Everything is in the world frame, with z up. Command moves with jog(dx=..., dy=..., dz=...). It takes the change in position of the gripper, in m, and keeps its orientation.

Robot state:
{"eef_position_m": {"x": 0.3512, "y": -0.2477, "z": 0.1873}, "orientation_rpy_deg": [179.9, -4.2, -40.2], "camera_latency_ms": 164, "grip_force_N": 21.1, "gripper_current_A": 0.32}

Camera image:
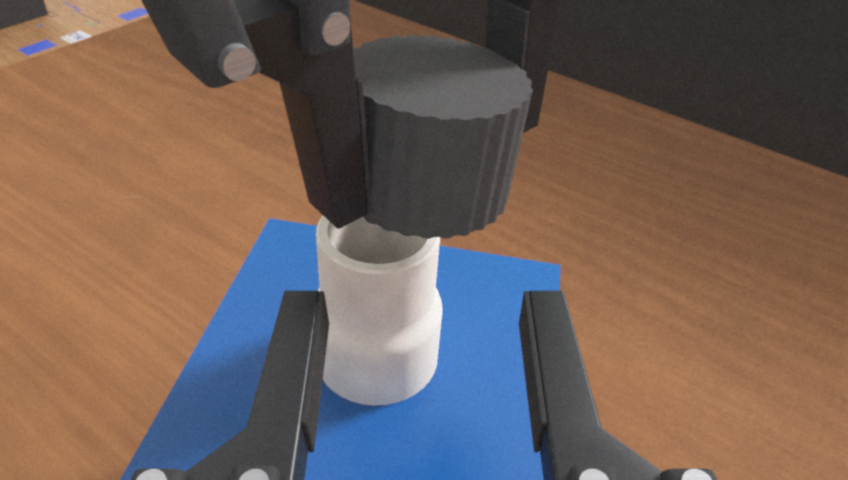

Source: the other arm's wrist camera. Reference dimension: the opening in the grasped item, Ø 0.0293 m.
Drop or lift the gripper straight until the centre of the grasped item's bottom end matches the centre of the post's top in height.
jog(dx=0.0000, dy=0.0000, dz=-0.0138)

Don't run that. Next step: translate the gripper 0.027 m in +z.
jog(dx=0.0000, dy=0.0000, dz=0.0270)
